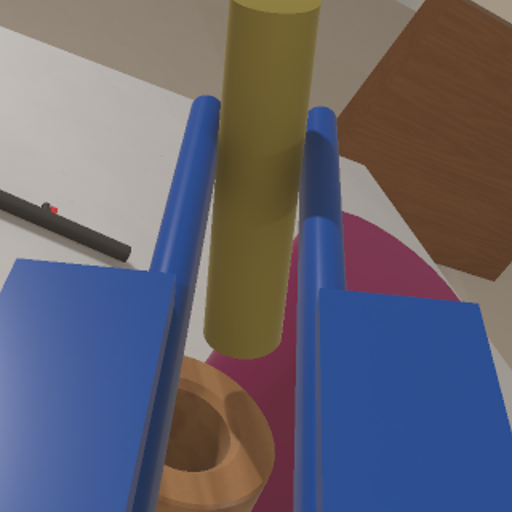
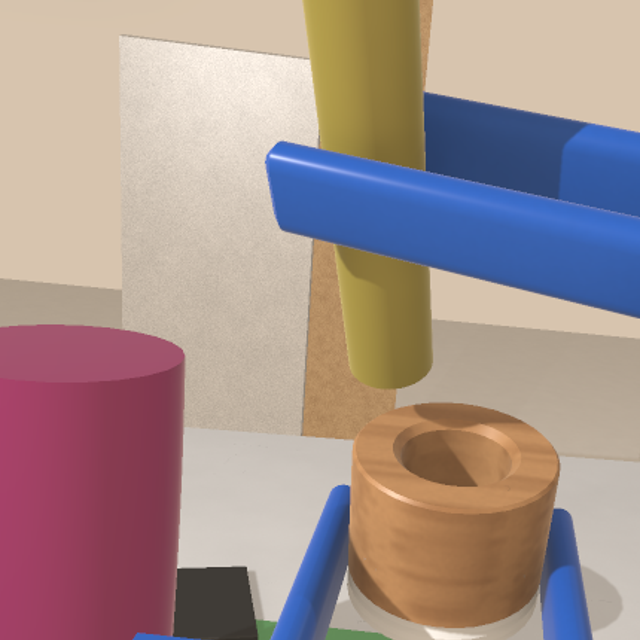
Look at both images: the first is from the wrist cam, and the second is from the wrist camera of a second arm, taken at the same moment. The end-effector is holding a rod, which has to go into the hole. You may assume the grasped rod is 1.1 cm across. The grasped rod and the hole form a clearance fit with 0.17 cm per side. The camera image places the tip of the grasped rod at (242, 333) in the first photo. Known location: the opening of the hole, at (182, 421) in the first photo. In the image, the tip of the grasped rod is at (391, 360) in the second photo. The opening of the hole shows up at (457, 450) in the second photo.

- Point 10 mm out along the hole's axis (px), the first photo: (209, 366)
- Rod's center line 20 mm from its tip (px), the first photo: (254, 211)
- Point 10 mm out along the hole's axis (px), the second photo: (464, 380)
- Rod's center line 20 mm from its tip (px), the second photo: (380, 228)
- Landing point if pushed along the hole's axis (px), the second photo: (388, 411)
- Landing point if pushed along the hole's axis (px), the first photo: (223, 372)
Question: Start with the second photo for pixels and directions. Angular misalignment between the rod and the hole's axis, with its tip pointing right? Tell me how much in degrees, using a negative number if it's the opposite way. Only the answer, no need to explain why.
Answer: +6
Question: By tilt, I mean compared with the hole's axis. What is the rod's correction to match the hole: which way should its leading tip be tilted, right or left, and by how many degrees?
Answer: Left, 6 degrees
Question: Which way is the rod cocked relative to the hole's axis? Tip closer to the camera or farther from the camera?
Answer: Farther
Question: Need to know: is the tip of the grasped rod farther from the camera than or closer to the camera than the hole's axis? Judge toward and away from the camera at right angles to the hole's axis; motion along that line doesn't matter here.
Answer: Farther
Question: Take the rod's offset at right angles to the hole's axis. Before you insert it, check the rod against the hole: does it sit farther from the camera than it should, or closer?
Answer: Farther
